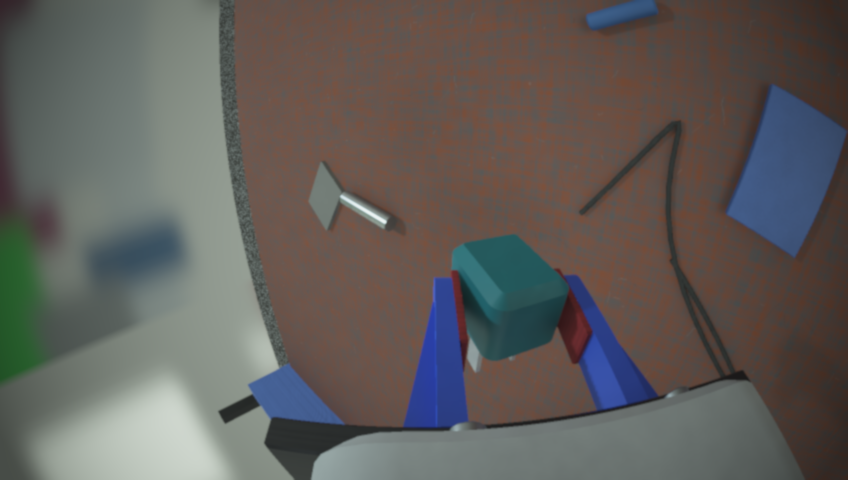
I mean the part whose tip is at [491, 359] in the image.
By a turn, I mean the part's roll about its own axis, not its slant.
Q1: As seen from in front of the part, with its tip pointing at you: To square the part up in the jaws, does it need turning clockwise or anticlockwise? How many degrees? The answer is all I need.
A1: Anticlockwise, 17.8 degrees
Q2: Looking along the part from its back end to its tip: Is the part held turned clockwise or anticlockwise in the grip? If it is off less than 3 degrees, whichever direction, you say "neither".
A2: Anticlockwise
